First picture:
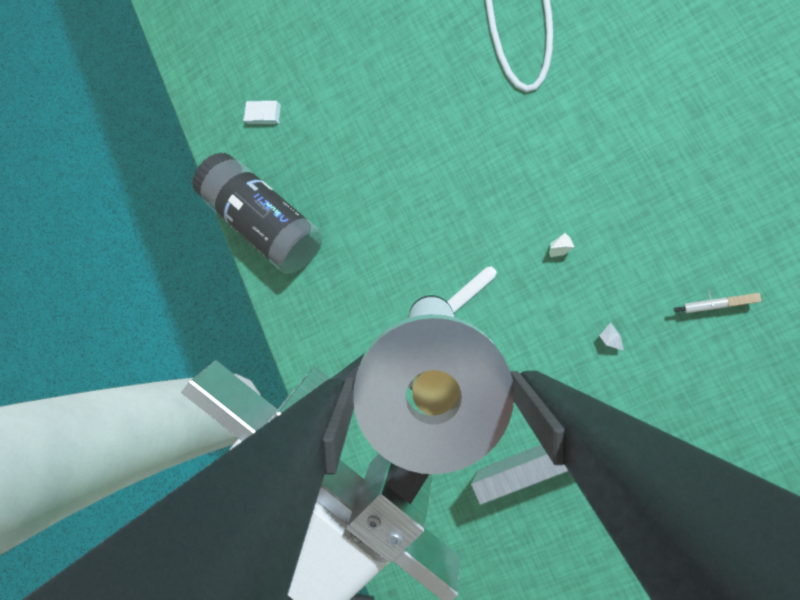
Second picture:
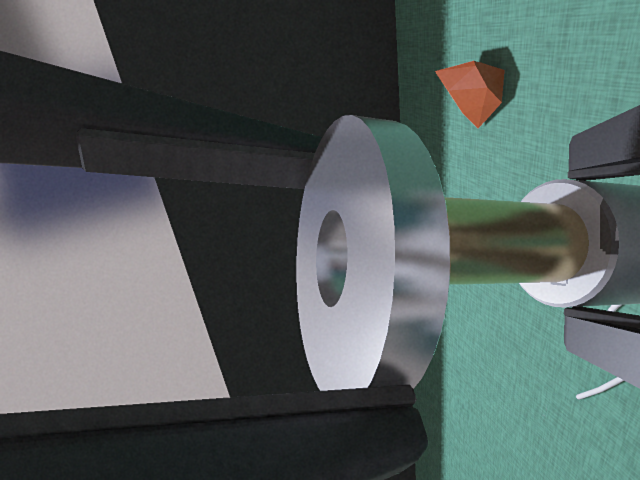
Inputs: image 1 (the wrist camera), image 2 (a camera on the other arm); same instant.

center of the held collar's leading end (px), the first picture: [432, 389]
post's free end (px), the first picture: [436, 392]
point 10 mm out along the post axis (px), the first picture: [437, 406]
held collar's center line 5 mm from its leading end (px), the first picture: [433, 396]
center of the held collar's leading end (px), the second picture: [371, 259]
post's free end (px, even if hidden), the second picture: [416, 240]
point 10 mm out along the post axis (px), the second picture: [349, 239]
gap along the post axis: 6.2 mm
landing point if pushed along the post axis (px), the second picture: [411, 259]
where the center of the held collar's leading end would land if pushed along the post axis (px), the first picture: [431, 382]

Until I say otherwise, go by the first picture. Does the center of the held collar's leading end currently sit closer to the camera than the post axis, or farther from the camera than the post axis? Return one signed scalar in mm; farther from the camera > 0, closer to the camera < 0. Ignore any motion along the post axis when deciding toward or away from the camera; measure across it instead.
-2.8

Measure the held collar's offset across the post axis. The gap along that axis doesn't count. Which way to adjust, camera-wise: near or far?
Far.

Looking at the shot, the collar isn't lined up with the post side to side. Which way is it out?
Left

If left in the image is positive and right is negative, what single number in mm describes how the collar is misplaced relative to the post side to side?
+1.1 mm

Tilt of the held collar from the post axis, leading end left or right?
left

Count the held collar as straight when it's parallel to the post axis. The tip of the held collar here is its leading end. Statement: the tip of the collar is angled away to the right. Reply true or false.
false

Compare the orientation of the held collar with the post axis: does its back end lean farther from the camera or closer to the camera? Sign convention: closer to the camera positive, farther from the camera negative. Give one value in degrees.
0

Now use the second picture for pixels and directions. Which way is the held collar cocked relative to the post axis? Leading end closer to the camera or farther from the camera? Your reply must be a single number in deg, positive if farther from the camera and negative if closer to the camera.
-2

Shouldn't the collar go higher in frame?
Yes

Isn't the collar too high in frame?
No
